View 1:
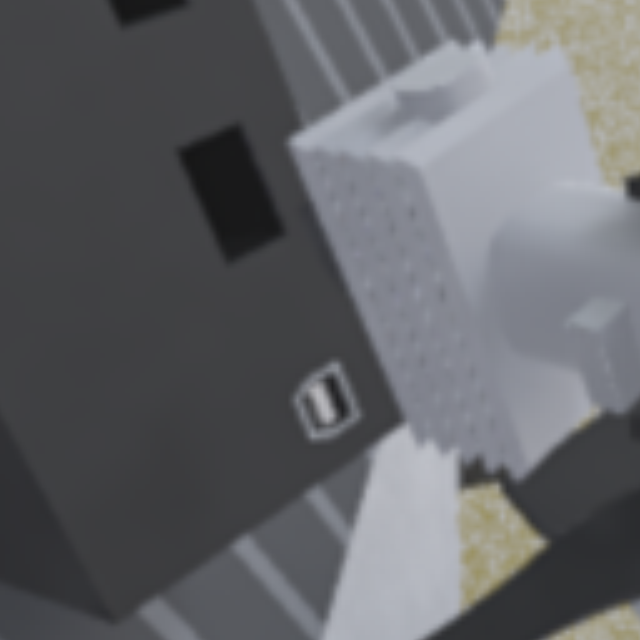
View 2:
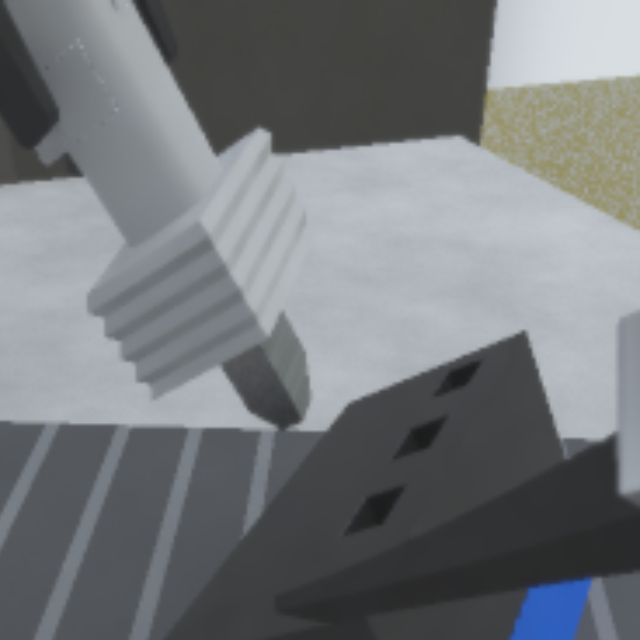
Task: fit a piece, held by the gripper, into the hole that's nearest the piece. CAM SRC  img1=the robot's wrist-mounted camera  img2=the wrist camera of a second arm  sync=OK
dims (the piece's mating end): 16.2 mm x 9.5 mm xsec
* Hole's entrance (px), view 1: (234, 194)
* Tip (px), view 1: (323, 227)
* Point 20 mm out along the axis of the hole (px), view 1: (312, 188)
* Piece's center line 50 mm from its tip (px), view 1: (607, 283)
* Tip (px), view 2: (297, 414)
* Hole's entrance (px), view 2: (373, 509)
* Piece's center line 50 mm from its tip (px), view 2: (143, 154)
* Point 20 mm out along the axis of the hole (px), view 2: (333, 424)
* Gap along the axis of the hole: 25.6 mm
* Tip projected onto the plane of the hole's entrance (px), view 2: (350, 524)
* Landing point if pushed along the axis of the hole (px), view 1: (221, 231)
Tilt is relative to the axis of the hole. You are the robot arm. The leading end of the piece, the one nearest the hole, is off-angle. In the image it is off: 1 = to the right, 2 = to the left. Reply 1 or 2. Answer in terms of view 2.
1
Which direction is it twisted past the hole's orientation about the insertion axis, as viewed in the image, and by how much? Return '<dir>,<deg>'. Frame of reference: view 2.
counterclockwise,6
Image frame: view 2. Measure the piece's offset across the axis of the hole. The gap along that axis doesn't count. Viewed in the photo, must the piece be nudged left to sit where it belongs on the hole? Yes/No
No
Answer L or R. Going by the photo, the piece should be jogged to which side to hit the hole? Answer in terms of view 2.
R
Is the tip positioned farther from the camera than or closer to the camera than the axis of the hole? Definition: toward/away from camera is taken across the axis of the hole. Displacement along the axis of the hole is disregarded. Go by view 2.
Closer
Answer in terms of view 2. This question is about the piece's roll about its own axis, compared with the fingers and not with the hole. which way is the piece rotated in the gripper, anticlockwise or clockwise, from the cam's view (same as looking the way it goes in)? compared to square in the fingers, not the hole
anticlockwise
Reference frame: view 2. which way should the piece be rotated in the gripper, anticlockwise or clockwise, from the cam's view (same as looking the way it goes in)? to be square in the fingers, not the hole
clockwise
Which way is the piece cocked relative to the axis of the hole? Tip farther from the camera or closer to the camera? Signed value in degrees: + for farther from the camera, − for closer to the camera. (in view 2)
8
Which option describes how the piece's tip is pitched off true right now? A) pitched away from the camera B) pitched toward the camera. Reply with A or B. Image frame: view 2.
A
